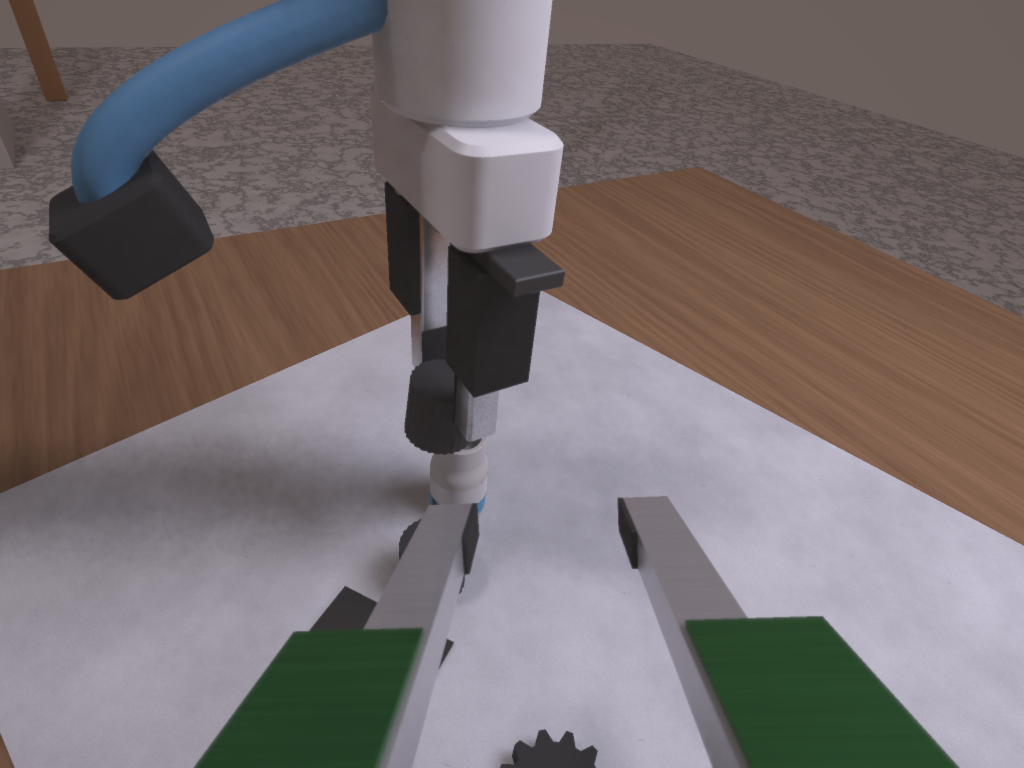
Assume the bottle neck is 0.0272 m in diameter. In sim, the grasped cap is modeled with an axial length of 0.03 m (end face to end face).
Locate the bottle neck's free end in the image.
[460, 435]
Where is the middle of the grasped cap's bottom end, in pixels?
[438, 430]
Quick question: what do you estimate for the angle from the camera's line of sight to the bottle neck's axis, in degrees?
46°
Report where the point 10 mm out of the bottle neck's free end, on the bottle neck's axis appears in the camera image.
[461, 420]
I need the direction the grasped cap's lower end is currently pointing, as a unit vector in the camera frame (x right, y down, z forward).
[-0.20, 0.79, 0.58]
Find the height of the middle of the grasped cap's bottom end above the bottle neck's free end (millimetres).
19.3 mm
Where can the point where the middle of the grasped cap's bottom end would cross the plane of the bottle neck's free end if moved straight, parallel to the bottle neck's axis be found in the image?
[438, 459]
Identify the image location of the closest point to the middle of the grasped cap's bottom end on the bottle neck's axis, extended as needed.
[462, 407]
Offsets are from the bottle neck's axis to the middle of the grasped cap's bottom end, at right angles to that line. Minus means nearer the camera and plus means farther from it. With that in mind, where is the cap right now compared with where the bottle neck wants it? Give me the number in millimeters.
-17.3 mm
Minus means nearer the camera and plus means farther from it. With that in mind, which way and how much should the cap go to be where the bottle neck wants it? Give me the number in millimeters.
+17.3 mm
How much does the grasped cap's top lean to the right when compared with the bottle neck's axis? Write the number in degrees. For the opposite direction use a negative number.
+6
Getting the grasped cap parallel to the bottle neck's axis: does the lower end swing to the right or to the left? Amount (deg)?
right, 6°
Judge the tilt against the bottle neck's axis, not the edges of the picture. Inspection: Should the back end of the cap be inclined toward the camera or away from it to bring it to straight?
The back end should be inclined 2° toward the camera.
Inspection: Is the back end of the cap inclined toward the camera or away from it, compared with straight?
The back end is inclined 2° away from the camera.
